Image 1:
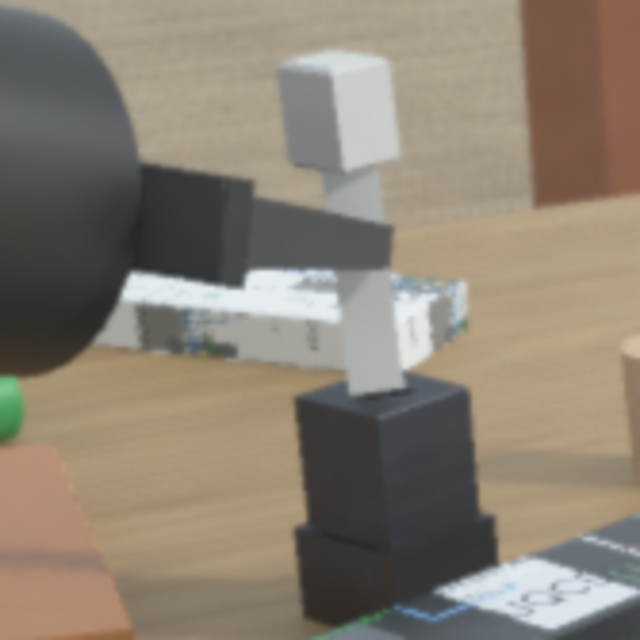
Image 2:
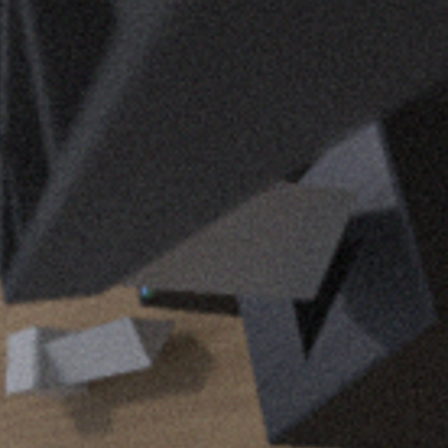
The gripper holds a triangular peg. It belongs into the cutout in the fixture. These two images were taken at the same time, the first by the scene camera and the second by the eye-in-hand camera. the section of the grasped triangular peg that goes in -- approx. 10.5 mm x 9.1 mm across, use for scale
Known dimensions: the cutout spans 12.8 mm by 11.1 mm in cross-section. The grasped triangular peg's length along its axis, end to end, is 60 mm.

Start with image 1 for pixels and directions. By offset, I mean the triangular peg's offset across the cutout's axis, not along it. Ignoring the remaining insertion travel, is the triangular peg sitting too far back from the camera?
No.
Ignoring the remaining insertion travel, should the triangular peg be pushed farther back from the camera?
Yes.
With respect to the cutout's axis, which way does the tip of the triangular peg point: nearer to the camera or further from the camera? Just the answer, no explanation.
nearer
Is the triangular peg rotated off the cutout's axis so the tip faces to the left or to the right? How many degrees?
1° right
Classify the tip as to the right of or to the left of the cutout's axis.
left
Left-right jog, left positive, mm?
-2 mm
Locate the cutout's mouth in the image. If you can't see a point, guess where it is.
(381, 390)
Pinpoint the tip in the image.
(372, 387)
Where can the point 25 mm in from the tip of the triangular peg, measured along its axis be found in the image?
(356, 255)
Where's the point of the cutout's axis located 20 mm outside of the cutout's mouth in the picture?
(371, 287)
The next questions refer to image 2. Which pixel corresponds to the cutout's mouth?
(315, 283)
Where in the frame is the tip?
(318, 232)
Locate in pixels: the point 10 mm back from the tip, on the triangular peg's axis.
(223, 223)
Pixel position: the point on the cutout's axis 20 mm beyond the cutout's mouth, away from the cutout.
(124, 259)
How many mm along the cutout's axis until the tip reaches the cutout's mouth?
2 mm
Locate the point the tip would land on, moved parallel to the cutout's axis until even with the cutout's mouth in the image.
(338, 235)
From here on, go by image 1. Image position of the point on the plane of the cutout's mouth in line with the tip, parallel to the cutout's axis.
(373, 398)
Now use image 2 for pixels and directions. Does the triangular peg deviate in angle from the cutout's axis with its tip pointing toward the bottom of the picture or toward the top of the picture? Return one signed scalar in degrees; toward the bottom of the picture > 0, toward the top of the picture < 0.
-2
